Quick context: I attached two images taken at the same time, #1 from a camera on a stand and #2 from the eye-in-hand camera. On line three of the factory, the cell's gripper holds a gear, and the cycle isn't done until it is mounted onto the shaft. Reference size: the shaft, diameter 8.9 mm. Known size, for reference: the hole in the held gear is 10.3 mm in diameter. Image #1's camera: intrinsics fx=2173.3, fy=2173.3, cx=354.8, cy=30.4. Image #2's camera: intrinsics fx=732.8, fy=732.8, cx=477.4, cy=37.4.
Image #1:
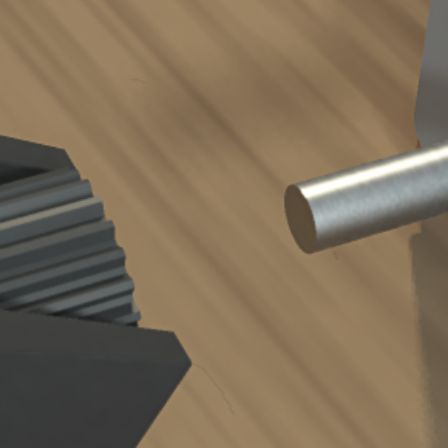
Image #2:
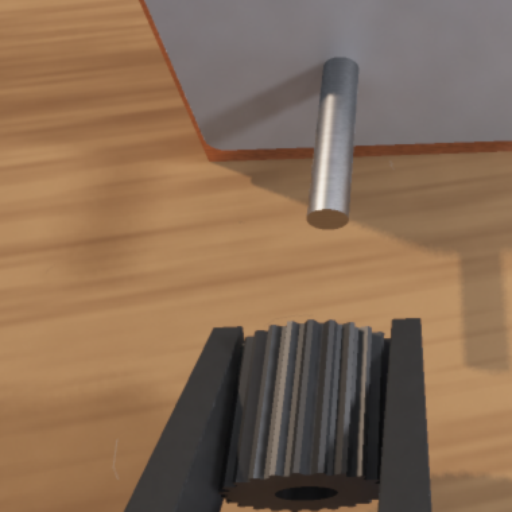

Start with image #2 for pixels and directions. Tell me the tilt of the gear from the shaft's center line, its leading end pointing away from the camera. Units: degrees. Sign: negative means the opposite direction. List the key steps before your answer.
If it were straight, the gear would be seen about 70° from end-on
It's seen about 70° from end-on
Its tail end leans 70 - 70 = 0°
=> 0
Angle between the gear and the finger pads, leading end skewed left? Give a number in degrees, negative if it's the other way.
0
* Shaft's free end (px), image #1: [300, 219]
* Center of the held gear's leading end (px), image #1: [97, 282]
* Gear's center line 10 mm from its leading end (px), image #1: [17, 306]
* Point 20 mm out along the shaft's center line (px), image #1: [150, 263]
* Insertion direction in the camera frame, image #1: [0.88, -0.23, 0.41]
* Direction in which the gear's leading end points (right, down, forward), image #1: [0.88, -0.23, 0.41]
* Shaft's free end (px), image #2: [327, 219]
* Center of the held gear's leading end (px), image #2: [319, 349]
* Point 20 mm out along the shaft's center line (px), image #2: [319, 312]
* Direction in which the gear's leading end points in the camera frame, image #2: [-0.06, -0.73, 0.68]
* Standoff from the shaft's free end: 27.1 mm
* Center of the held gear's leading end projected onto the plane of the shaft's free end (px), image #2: [330, 219]
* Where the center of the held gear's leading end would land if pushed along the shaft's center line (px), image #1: [302, 222]
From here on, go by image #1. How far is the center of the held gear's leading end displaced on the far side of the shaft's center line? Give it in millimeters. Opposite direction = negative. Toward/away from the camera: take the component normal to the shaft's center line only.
-0.4
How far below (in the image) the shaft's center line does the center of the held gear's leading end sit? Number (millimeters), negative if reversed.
0.4
